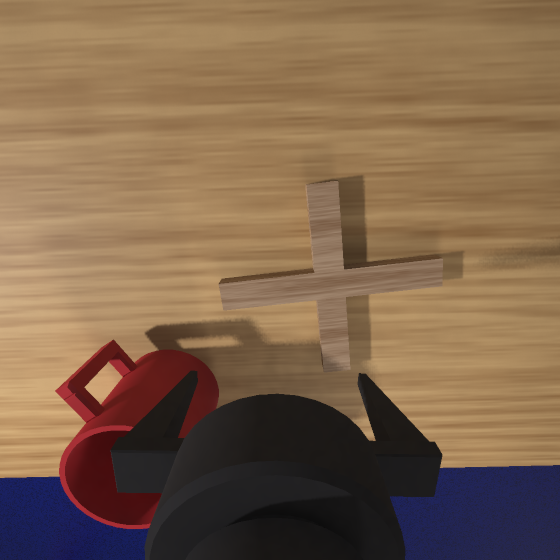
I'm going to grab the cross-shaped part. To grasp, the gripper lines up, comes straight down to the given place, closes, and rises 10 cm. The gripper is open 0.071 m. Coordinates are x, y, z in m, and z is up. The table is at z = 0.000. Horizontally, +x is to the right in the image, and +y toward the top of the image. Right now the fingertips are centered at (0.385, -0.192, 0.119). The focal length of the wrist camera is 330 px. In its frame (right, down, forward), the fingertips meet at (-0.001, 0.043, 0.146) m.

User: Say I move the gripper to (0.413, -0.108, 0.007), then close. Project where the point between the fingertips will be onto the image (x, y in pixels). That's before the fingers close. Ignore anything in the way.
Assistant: (318, 178)

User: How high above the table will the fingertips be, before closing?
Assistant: 0.007 m

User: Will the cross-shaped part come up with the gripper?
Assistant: No

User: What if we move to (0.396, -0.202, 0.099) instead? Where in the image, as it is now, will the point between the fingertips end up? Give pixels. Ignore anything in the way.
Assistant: (298, 372)

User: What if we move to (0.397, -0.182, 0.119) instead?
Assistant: (304, 356)

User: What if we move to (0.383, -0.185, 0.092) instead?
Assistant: (274, 335)

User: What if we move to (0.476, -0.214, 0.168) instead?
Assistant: (558, 525)
